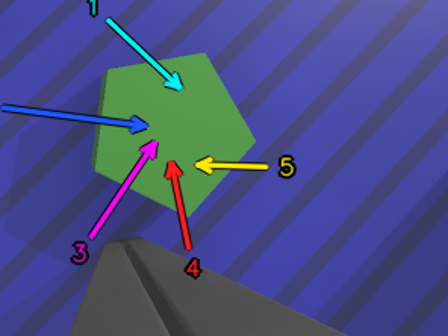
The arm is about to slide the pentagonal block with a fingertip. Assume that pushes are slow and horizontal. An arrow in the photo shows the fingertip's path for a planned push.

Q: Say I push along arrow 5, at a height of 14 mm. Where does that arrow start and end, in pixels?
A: From (266, 166) to (198, 164)

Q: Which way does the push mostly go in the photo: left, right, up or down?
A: left

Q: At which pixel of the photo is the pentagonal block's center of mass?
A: (163, 128)

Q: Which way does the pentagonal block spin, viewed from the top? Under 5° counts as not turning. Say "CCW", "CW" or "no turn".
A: CW
